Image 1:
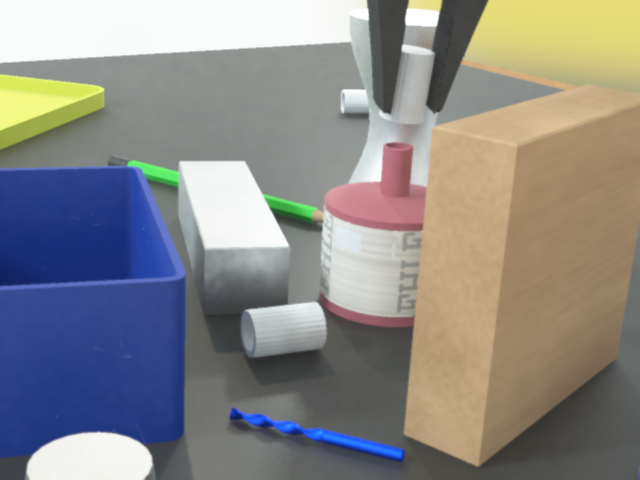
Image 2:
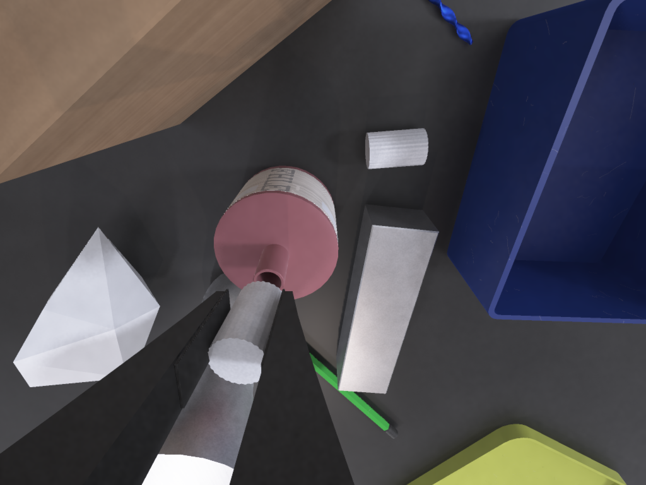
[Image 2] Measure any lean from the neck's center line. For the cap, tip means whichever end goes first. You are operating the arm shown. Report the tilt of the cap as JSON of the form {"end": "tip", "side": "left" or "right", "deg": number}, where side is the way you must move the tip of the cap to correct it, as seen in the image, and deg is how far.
{"end": "tip", "side": "left", "deg": 5}

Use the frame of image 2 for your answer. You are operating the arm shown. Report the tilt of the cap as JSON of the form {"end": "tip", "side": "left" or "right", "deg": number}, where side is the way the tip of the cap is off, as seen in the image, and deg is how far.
{"end": "tip", "side": "right", "deg": 5}

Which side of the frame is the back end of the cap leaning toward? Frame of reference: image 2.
Left

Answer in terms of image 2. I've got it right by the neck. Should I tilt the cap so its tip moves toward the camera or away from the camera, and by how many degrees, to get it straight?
Tip toward the camera, 2°

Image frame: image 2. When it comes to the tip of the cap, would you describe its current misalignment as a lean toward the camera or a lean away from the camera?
Away

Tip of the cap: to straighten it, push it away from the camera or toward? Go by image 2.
Toward
